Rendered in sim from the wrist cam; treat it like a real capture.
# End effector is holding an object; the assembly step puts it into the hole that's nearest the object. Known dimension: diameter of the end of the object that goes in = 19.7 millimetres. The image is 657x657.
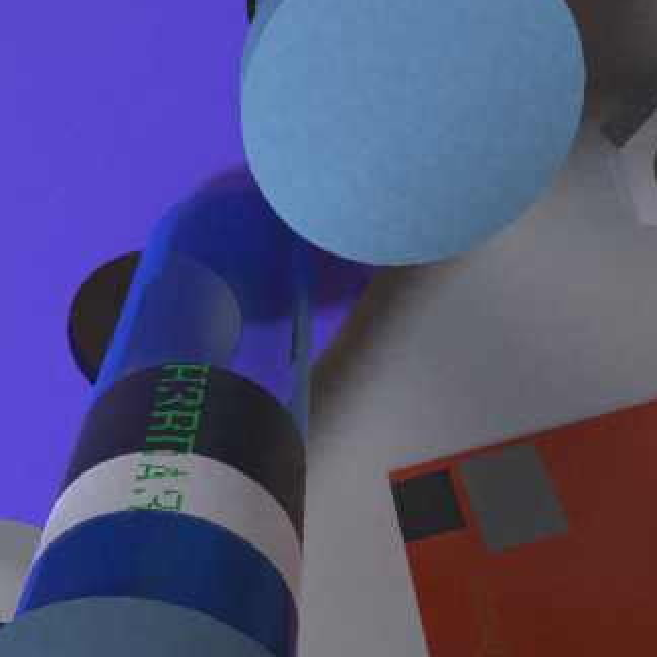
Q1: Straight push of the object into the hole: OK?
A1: Not yet. Tilt the object's back end 4° to the right and 3° nearer to the camera, pivoting on its leading end. Shift the object 8.2 mm to the left and 10.5 mm further from the camera. Then guide it straight in.
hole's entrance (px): x=154, y=332
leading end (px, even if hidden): x=227, y=268
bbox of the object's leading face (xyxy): [151, 194, 305, 336]
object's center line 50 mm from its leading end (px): x=179, y=517
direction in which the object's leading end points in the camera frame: [0.19, -0.53, 0.83]
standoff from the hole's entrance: 4.2 mm
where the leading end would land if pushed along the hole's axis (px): x=227, y=255
